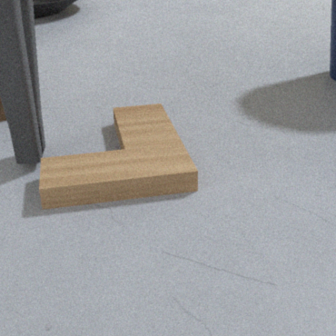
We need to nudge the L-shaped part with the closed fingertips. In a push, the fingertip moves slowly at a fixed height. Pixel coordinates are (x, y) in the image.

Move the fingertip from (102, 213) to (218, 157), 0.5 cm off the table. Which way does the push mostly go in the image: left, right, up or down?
right

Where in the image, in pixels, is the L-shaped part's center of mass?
(131, 153)

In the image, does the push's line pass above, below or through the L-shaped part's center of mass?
Below it

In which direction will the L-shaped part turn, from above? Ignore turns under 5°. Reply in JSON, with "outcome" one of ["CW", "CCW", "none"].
{"outcome": "CCW"}
